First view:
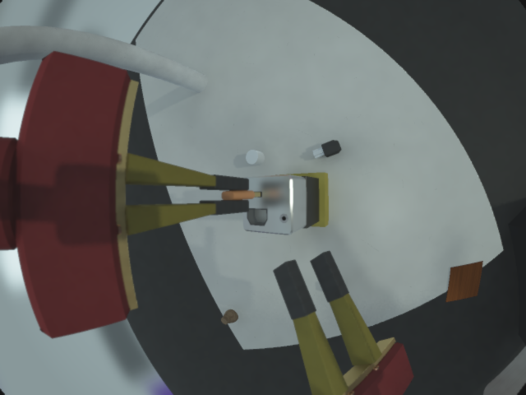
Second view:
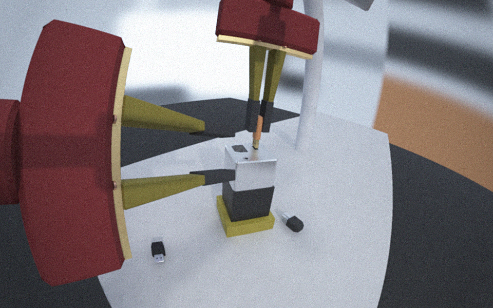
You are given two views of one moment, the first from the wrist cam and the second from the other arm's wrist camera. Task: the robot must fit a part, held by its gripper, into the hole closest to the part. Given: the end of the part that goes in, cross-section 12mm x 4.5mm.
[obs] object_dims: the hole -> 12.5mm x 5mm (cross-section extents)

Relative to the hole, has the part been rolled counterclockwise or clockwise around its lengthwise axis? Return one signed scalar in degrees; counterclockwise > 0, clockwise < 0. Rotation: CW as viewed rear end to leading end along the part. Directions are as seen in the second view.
0.0
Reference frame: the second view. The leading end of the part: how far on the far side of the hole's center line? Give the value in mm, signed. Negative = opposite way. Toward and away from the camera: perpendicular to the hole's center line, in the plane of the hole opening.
+0.1
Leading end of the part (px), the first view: (255, 194)
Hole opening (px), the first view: (256, 194)
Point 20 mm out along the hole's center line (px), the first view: (244, 195)
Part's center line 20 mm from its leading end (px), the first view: (243, 194)
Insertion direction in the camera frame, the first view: [0.52, -0.03, 0.85]
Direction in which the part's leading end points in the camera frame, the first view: [0.52, -0.03, 0.85]
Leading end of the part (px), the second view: (255, 146)
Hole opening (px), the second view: (255, 147)
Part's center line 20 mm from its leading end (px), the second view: (256, 132)
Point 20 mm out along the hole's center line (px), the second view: (256, 133)
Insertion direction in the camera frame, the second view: [-0.09, 0.90, 0.42]
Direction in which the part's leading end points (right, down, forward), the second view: [-0.09, 0.90, 0.42]
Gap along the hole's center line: 1.8 mm
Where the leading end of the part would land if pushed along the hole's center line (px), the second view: (255, 147)
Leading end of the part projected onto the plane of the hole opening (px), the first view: (256, 194)
